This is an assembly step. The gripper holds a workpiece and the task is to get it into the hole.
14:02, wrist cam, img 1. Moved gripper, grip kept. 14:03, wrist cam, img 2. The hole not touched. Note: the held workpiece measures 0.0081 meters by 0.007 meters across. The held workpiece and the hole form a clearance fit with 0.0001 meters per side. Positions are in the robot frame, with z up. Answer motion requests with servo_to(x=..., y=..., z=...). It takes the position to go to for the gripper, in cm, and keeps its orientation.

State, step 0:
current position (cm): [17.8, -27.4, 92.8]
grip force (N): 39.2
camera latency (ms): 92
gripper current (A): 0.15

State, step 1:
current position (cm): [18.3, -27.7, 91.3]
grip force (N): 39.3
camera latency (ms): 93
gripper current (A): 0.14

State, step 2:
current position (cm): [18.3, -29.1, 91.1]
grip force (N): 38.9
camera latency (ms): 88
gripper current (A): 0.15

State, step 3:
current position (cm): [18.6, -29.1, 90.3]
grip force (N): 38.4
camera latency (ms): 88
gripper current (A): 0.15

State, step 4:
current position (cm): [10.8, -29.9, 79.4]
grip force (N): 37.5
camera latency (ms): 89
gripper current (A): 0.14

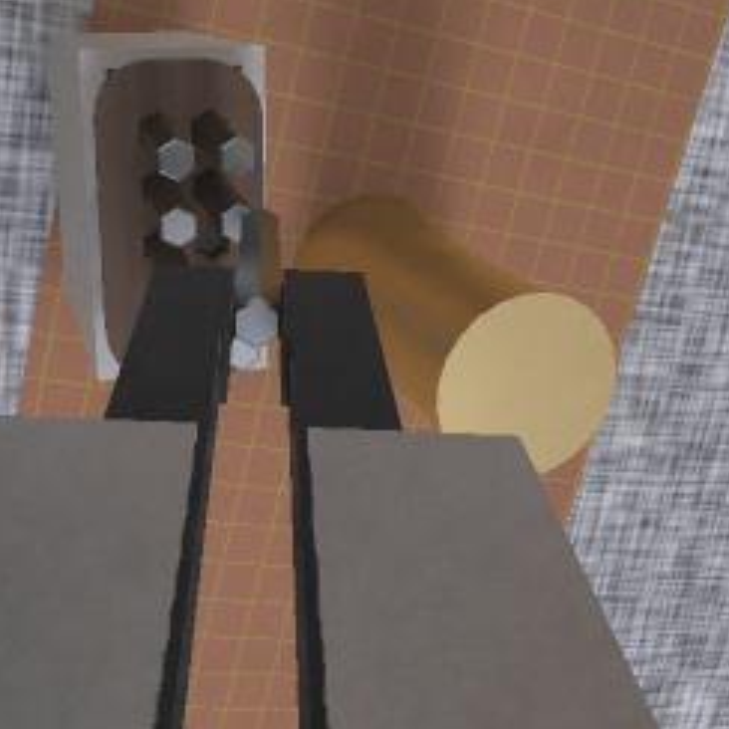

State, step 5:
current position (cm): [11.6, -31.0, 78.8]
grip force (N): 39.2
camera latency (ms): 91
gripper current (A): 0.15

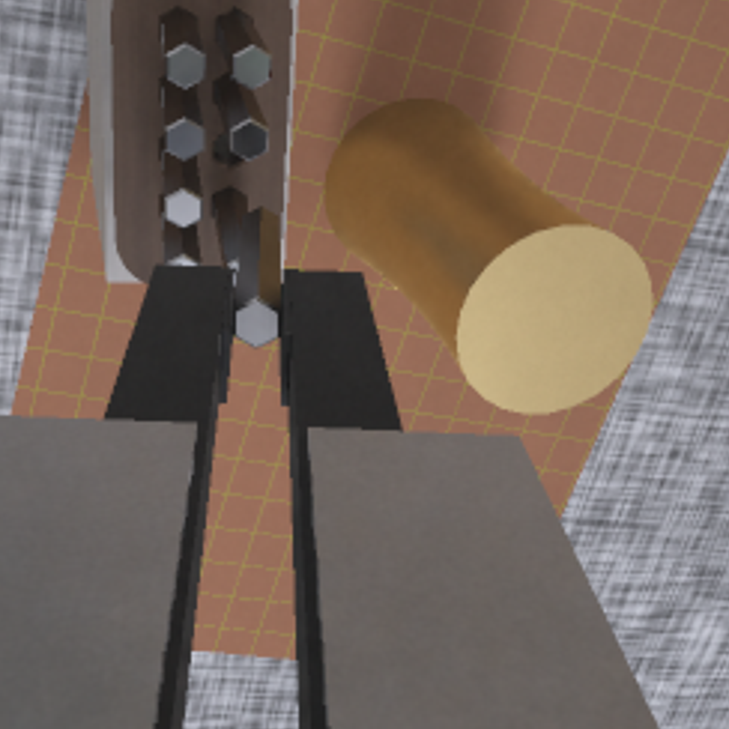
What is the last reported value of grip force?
39.2 N
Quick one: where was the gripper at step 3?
[18.6, -29.1, 90.3]
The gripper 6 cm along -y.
servo_to(x=11.6, y=-37.0, z=78.8)
